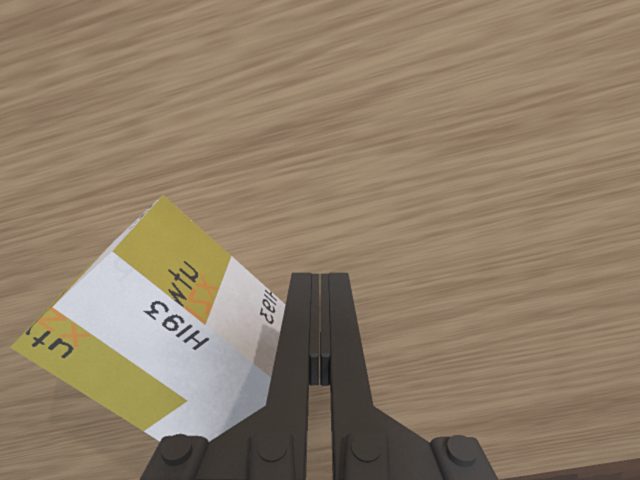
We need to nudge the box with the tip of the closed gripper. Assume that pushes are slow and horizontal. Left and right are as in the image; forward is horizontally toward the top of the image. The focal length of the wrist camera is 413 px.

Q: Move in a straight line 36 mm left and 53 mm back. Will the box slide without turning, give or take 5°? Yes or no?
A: No
